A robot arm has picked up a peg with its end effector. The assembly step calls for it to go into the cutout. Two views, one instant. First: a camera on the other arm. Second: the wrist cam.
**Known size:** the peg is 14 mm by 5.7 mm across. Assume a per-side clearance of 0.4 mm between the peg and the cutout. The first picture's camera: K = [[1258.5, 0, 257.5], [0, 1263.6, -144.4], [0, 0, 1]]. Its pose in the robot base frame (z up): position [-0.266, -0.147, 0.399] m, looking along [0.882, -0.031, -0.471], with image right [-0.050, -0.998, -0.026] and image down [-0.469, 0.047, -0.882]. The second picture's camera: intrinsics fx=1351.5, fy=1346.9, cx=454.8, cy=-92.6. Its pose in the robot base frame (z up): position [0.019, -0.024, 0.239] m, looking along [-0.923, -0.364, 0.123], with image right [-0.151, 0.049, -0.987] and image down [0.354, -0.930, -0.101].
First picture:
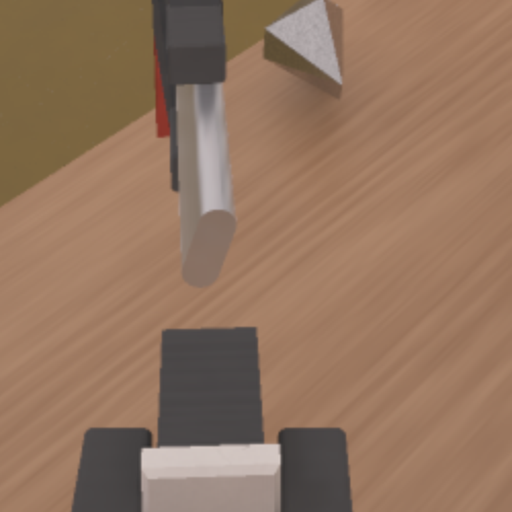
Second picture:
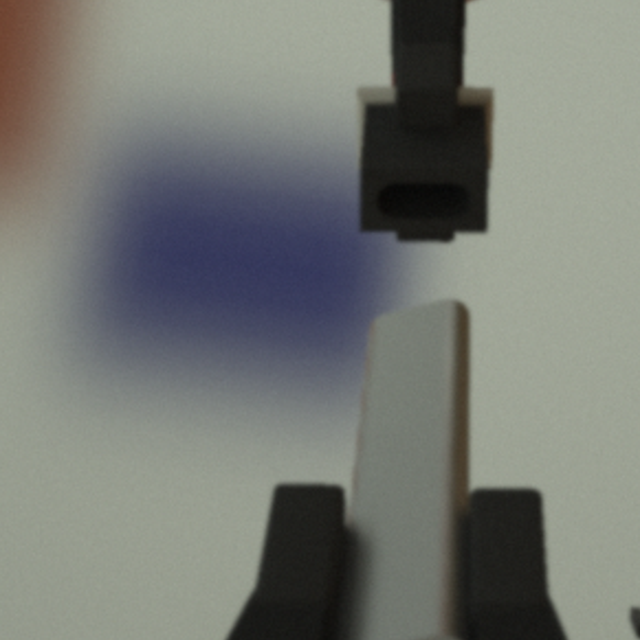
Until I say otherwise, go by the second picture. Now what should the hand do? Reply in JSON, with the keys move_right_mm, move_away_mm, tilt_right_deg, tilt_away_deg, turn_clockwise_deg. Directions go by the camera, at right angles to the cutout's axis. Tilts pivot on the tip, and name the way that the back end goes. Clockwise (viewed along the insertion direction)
{"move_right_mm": 0.4, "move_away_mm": 0.0, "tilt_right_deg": 2, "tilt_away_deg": 2, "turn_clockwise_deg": 18}

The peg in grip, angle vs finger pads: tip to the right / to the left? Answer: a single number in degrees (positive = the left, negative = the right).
0.0

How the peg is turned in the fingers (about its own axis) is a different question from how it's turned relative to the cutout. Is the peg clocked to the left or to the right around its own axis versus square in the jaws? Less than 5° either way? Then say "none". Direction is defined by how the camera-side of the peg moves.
left
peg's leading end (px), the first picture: [208, 248]
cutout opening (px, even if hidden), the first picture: [210, 394]
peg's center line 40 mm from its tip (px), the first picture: [199, 105]
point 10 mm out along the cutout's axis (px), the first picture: [209, 340]
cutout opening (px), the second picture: [424, 201]
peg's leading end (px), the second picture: [419, 323]
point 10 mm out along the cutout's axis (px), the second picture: [423, 239]
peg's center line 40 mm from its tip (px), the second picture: [405, 556]
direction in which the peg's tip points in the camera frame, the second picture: [0.01, -0.34, 0.94]
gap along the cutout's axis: 29 mm
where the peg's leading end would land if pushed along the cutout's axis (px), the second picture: [421, 201]
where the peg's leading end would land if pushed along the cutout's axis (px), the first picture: [210, 392]

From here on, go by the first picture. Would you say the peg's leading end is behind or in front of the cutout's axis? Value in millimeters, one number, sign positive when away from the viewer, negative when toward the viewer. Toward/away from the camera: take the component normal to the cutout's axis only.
0
